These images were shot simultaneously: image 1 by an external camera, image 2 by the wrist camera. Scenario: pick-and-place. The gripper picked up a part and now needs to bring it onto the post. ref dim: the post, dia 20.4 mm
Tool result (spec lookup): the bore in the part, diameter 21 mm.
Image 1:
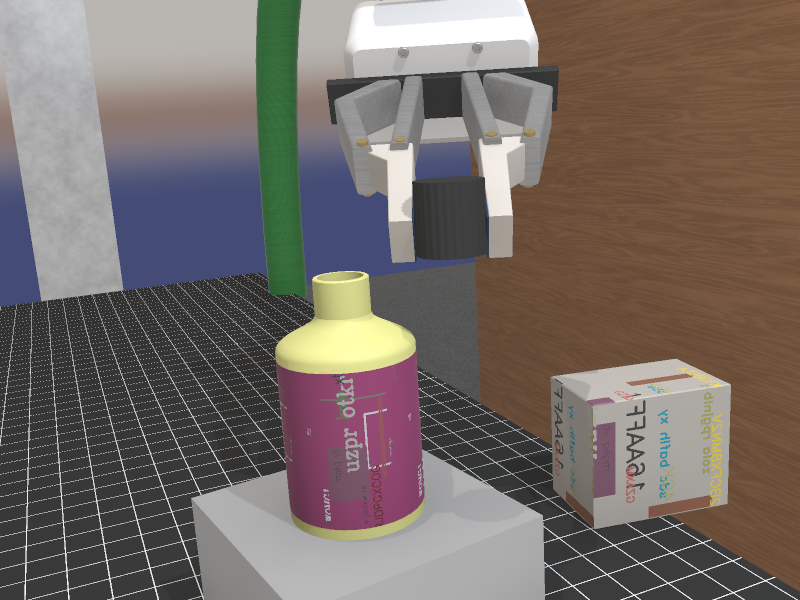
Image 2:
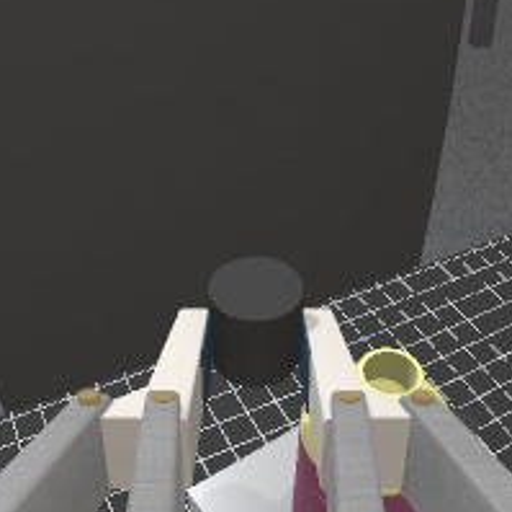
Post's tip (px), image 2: (390, 372)
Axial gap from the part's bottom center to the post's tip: 0.006 m
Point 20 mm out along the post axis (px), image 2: (401, 324)
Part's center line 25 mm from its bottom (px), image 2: (255, 289)
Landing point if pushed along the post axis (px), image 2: (255, 369)
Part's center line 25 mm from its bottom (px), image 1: (448, 181)
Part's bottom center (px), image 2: (255, 354)
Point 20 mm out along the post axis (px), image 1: (335, 220)
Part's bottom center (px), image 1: (451, 253)
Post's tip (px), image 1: (340, 276)
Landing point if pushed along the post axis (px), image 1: (452, 271)
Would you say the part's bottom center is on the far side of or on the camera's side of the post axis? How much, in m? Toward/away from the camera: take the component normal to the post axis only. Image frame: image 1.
Camera's side, 0.004 m
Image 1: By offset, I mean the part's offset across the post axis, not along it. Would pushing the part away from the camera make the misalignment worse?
No
